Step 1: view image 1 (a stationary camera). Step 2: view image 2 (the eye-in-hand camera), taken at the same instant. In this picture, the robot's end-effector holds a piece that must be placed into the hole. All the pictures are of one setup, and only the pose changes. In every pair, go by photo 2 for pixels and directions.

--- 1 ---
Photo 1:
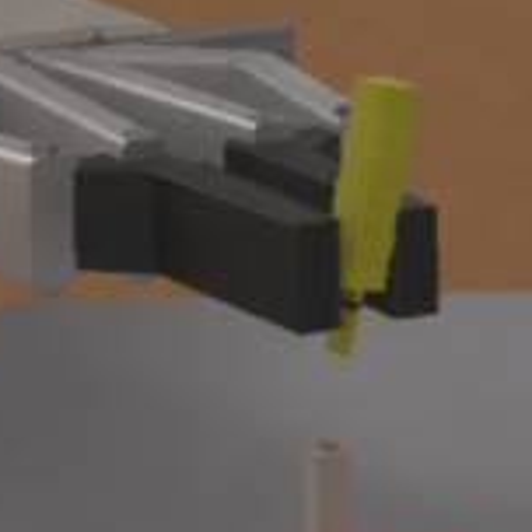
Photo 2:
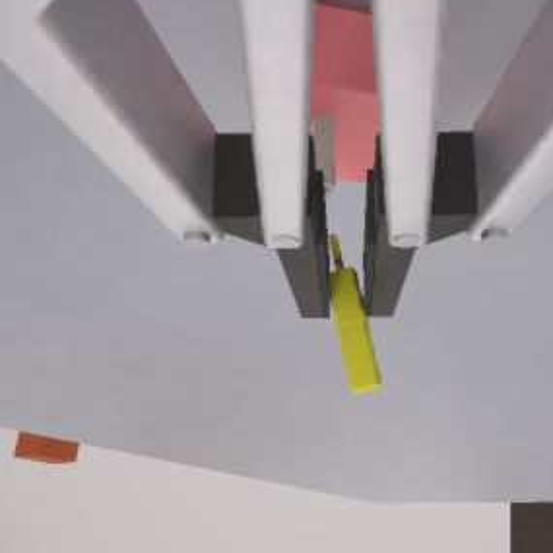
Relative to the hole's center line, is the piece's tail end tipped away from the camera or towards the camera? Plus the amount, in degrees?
2° away
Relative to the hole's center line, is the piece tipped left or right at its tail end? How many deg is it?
11° right
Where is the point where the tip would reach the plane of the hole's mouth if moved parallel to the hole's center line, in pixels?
(332, 189)
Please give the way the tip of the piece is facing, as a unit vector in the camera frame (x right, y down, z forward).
[-0.21, -0.95, 0.21]

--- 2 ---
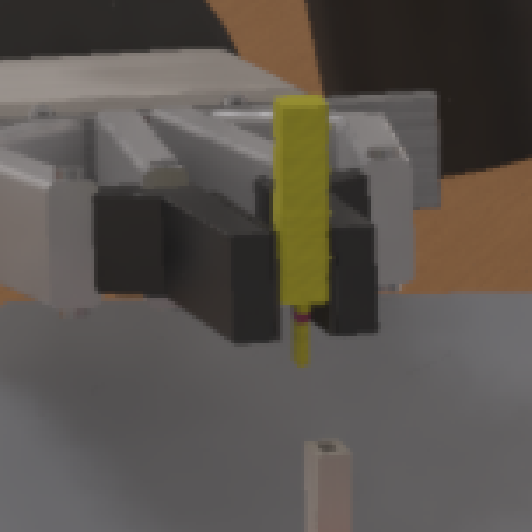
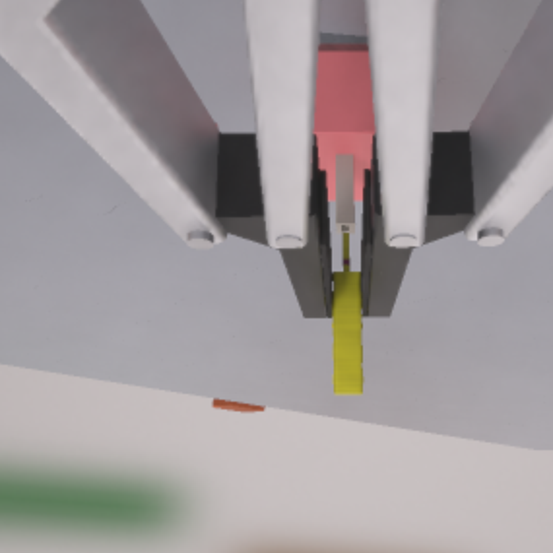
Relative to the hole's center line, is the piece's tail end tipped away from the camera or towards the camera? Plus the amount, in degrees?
4° away
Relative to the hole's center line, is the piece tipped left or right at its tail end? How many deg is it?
0°
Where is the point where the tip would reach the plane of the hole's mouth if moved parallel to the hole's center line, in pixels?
(345, 203)
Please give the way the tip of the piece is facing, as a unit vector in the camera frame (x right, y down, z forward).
[-0.02, -0.99, 0.11]

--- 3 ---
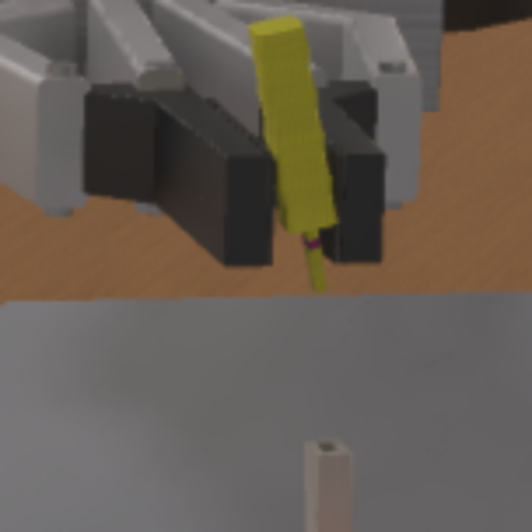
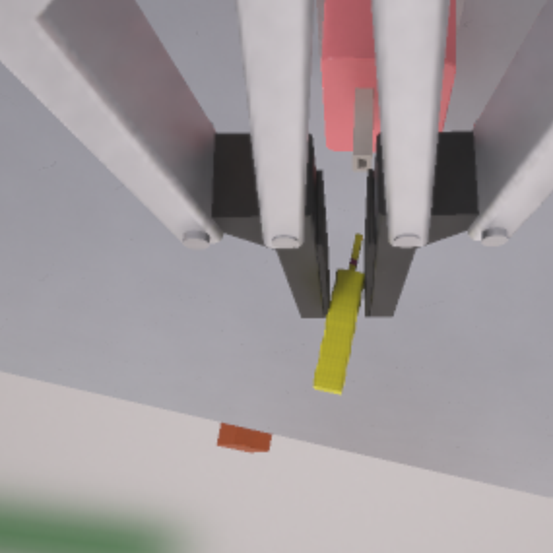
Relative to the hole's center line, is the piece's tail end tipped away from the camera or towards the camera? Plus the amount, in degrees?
5° away
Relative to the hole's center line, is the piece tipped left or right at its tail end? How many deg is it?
9° left
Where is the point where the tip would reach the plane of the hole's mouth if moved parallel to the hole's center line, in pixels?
(362, 156)
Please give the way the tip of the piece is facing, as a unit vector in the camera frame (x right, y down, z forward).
[0.19, -0.97, 0.16]
